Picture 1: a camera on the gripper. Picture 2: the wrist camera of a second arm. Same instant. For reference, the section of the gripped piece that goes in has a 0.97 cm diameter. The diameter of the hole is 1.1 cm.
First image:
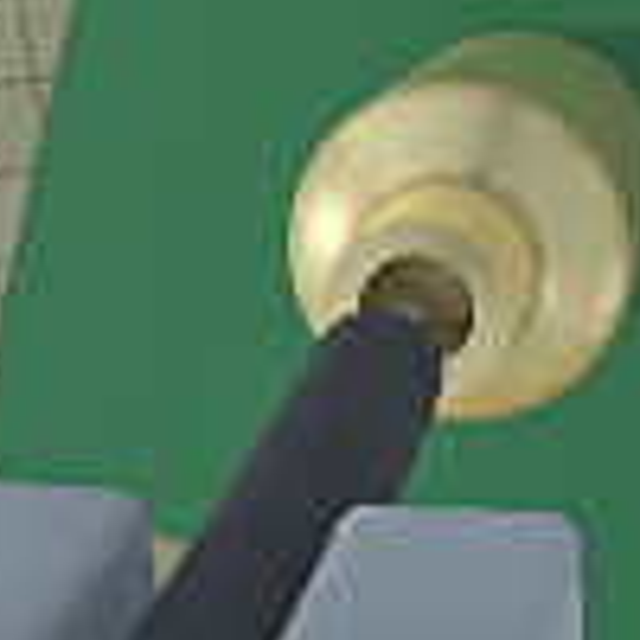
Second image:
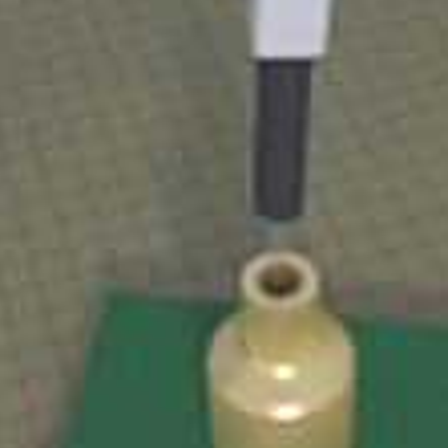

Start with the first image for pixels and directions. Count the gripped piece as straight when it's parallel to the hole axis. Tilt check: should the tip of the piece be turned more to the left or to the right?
right

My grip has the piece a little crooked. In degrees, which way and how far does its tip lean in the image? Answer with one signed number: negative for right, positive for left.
2°

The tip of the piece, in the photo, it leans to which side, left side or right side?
left

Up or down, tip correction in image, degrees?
Down 2°
